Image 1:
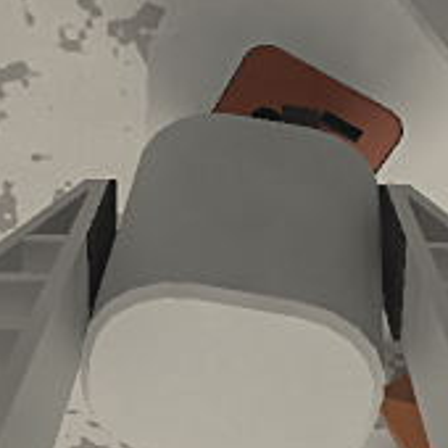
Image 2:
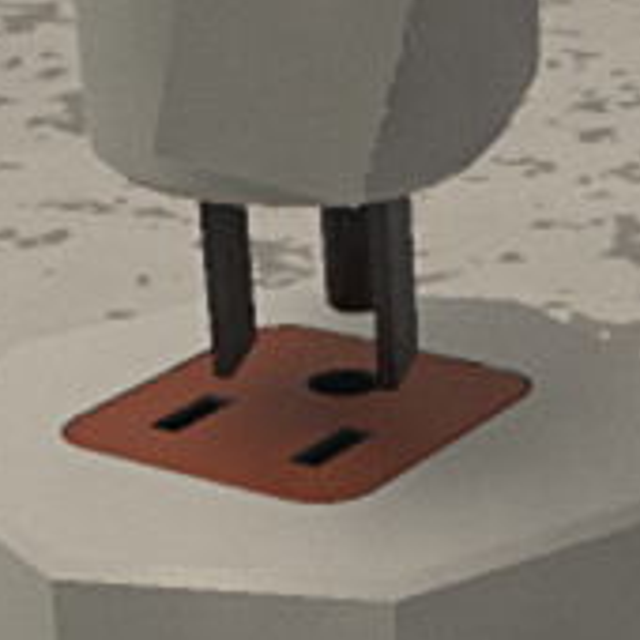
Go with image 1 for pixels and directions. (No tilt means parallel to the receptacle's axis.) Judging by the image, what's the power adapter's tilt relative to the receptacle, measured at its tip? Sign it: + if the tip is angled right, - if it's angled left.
-6°
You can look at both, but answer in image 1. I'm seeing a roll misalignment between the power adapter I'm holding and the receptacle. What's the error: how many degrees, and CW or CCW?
19° CCW
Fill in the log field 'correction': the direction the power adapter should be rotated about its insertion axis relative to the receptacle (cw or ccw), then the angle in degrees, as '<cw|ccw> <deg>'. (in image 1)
cw 19
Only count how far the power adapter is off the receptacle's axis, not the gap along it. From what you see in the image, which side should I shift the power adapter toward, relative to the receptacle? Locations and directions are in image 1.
The right
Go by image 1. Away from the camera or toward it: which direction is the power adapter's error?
Toward the camera.
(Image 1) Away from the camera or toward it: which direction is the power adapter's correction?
Away from the camera.
